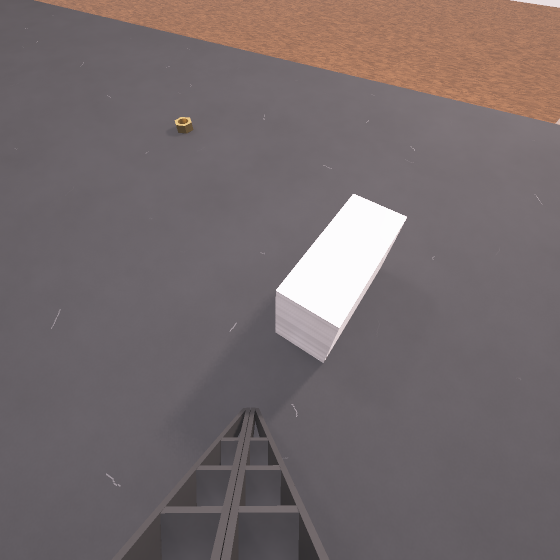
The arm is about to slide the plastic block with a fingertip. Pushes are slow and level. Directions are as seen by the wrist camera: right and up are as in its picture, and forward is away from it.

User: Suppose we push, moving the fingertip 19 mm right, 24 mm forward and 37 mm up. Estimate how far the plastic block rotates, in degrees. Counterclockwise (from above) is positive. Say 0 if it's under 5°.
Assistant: -6

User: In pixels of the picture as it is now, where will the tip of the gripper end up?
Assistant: (294, 317)

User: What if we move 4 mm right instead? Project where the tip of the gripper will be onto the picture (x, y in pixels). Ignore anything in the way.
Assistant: (259, 413)
